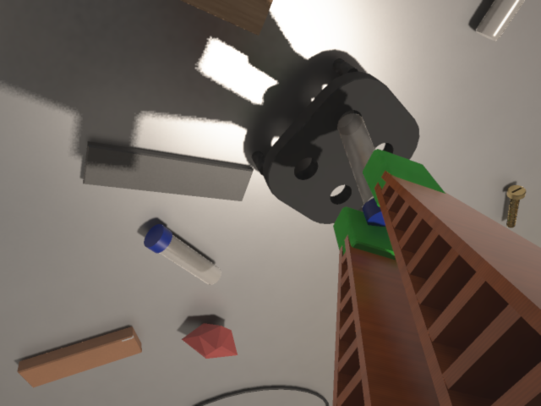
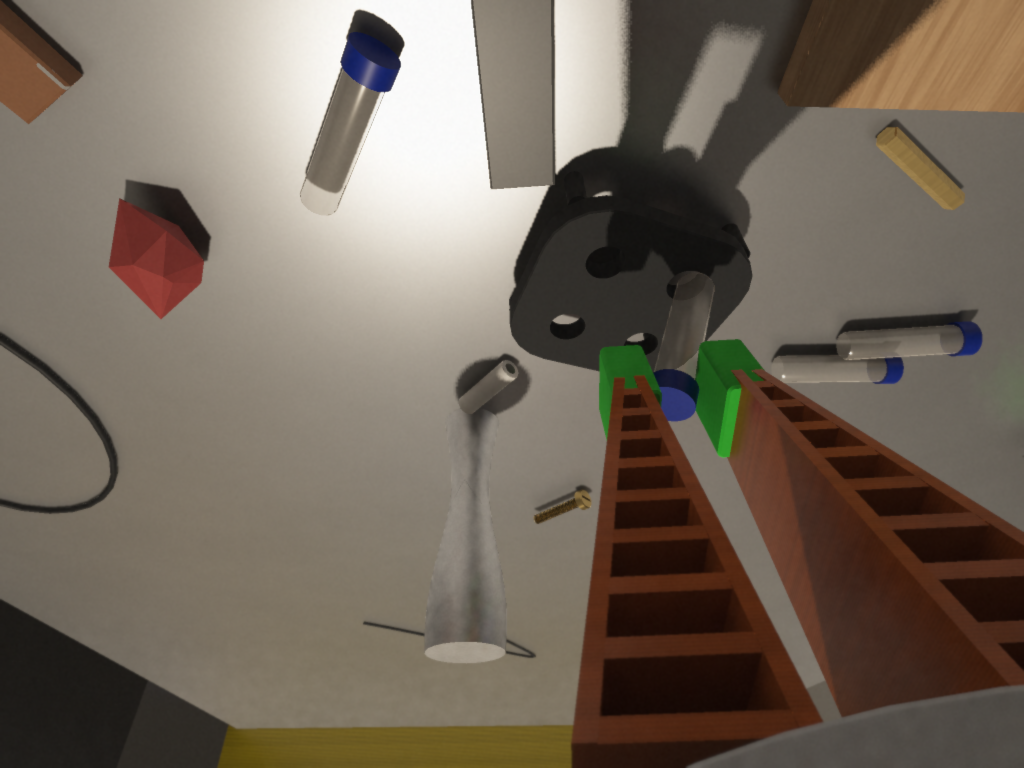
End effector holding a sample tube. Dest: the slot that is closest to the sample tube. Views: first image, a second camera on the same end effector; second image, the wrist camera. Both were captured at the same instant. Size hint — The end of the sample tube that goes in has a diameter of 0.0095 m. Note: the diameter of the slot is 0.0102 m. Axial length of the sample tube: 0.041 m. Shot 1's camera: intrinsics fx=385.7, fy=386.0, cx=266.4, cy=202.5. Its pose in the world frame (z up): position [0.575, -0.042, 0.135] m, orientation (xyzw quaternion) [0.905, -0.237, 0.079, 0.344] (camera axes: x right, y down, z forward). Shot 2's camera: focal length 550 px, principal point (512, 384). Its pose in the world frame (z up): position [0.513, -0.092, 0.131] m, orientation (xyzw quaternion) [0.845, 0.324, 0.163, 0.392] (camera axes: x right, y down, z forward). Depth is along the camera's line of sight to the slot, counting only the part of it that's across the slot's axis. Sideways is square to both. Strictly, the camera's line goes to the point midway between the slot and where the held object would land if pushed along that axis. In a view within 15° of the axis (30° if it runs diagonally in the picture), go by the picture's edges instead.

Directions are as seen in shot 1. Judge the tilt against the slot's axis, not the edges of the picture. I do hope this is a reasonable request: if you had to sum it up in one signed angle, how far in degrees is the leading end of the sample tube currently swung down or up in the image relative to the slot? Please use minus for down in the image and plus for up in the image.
+19.8°

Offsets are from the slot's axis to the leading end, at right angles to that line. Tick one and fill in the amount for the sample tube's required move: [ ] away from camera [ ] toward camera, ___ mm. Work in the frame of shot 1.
Away from camera, 3 mm
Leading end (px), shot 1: (349, 122)
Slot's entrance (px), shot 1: (349, 122)
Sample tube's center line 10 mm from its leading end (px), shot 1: (357, 142)
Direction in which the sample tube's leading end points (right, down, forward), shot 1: [-0.16, -0.84, 0.52]
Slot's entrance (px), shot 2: (685, 285)
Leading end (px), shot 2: (696, 285)
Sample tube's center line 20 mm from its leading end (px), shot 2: (683, 338)
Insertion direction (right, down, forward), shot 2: [-0.02, -0.77, 0.64]
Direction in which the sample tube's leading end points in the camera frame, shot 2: [0.34, -0.73, 0.59]
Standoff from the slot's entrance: 3 mm
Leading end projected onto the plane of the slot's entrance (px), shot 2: (692, 277)
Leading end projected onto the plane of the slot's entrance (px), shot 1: (345, 118)
